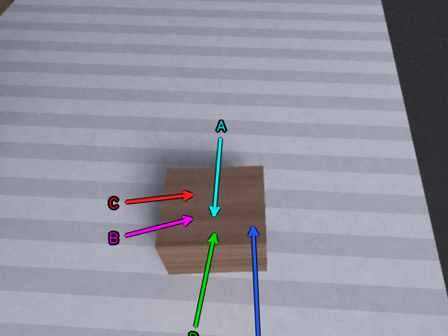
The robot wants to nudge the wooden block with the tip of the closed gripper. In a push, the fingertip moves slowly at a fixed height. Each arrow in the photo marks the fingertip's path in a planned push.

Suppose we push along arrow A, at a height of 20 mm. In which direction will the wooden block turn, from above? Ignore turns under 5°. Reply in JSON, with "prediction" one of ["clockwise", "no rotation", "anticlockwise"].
{"prediction": "no rotation"}
